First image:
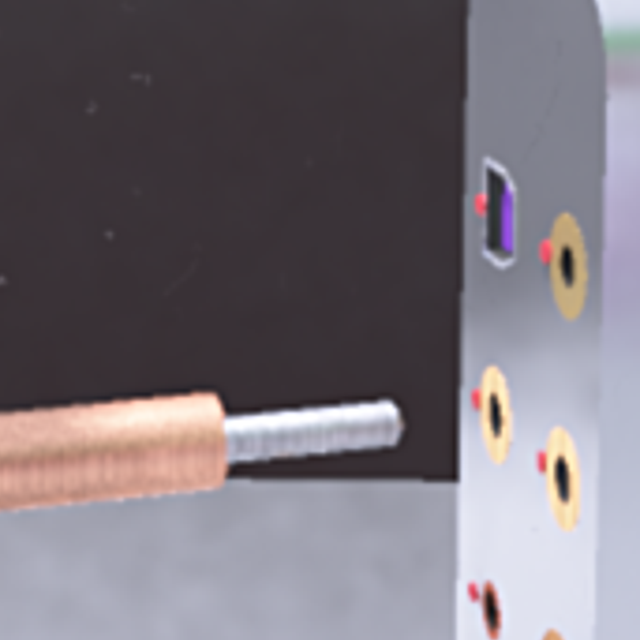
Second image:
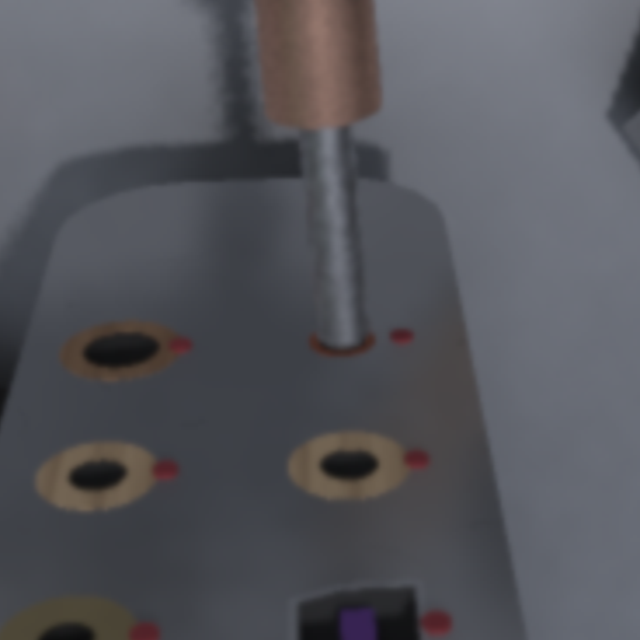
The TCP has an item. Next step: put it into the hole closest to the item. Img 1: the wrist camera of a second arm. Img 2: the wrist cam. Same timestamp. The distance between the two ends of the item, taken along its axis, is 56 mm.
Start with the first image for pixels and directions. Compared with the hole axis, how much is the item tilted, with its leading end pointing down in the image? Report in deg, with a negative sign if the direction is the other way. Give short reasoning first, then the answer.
Leading end at (396, 422)
30 mm back along its center line: (87, 453)
If it were straight, that would be at (84, 448)
The difference has a component of 5.7 px down in the image
At about 11.13 px/mm, that's 5.7 / 11.13 = 0.5 mm
Its rear end leans asin(0.5 / 30) = 1° that way, so its leading end points up in the image
Answer: -1

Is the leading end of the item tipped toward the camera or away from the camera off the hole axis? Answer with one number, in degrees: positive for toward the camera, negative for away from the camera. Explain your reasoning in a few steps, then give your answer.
If it were straight, the item would be seen about 74° from end-on
It's seen about 72° from end-on
Its rear end leans 74 - 72 = 2° toward the camera, so its leading end points away from the camera
Answer: -2

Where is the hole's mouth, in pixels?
(495, 415)

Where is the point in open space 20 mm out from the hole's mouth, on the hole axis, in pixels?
(294, 431)

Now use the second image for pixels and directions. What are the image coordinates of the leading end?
(344, 340)

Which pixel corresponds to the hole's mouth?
(349, 464)

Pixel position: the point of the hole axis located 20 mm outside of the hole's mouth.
(339, 210)

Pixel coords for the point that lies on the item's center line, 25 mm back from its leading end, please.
(315, 13)

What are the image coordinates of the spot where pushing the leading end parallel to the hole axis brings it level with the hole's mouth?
(349, 465)

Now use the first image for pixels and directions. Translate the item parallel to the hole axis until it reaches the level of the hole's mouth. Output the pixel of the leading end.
(495, 414)
